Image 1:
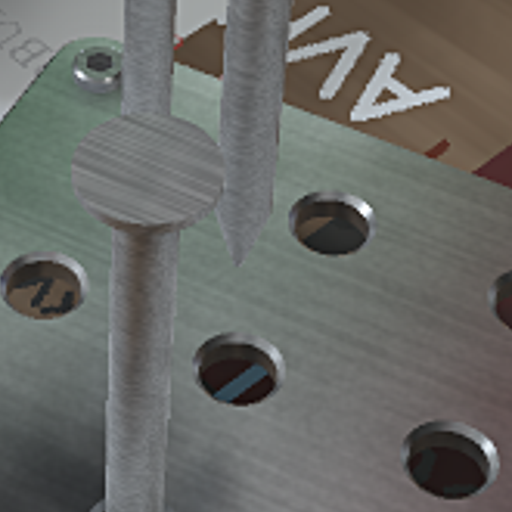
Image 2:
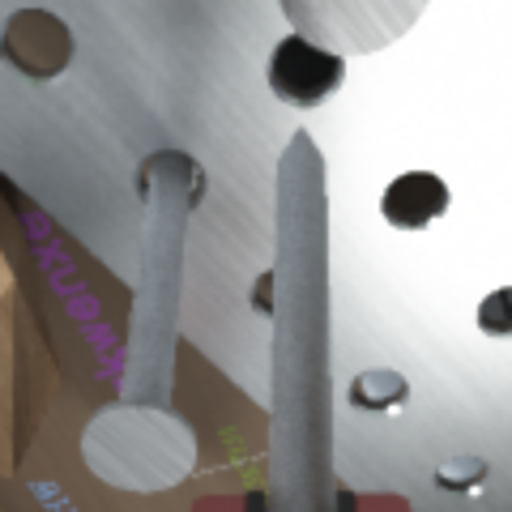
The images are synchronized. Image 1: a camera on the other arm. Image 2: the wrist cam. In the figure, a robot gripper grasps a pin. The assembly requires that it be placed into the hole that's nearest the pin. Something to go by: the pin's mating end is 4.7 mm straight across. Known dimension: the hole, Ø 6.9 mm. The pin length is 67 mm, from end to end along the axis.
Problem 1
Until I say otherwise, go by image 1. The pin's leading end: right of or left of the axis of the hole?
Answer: left
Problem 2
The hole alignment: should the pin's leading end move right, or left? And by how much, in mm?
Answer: right, 0.9 mm
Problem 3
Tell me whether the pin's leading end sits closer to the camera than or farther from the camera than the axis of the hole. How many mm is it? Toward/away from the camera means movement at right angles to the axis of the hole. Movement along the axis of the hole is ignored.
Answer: farther, 0.5 mm
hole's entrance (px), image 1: (238, 368)
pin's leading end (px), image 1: (237, 264)
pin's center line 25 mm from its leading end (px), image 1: (256, 44)
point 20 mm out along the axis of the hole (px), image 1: (253, 216)
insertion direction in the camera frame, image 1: [0.04, 0.66, 0.75]
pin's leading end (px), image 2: (301, 129)
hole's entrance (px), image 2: (306, 70)
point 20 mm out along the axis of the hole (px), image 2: (307, 175)
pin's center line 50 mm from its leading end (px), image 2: (301, 494)
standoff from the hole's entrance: 13.3 mm
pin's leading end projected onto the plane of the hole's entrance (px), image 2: (301, 62)
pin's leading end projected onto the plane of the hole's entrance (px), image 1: (228, 362)
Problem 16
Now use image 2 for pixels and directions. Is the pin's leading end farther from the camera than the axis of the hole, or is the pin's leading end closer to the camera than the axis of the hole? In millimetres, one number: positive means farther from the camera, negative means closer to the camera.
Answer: -0.9
